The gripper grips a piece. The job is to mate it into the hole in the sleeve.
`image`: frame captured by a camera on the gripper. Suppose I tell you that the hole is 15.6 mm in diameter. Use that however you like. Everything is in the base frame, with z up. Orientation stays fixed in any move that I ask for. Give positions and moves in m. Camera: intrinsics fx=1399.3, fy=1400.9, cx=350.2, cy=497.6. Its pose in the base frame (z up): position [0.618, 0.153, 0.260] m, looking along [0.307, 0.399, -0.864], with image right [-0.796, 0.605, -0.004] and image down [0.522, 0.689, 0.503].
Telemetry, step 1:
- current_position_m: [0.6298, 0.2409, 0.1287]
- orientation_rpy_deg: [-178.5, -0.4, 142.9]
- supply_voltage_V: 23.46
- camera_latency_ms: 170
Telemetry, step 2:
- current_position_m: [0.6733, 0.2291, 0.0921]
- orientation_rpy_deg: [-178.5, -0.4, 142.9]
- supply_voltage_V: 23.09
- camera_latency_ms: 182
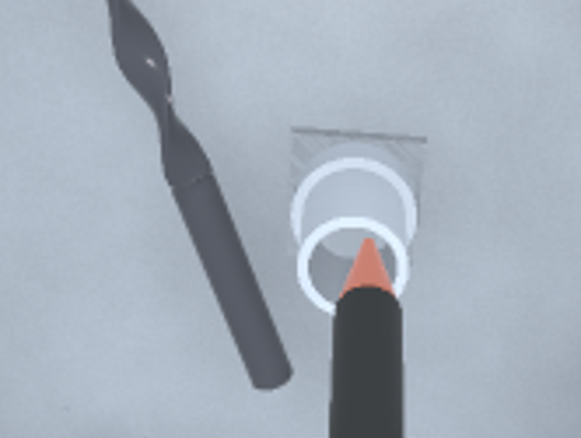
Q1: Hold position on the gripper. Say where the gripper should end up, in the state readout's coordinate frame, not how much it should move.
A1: [0.6733, 0.2291, 0.0921]

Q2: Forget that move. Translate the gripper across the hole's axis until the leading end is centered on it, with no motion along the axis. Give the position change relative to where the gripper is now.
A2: [0.0058, 0.0032, -0.0006]

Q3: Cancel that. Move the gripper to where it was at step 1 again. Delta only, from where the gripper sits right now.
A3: [-0.0435, 0.0118, 0.0366]
